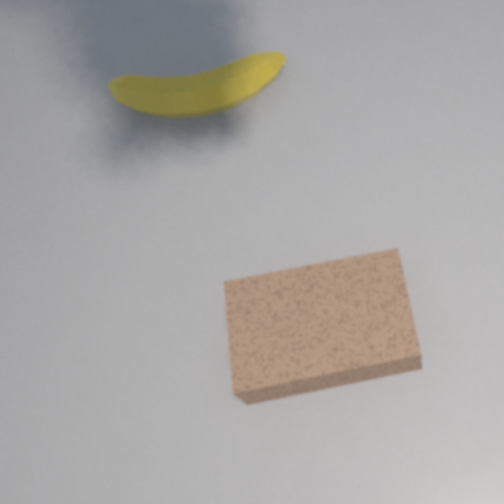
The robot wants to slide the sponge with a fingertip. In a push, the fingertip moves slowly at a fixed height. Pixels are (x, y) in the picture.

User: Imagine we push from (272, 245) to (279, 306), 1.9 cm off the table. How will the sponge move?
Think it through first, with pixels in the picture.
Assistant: In the picture, it goes mostly down.
The center of mass is at (323, 325).
The push's line passes left of the center of mass.
Pushing down, left of the center of mass, turns it counterclockwise.
Answer: It slides, and turns counterclockwise by about 20° (seen from above).
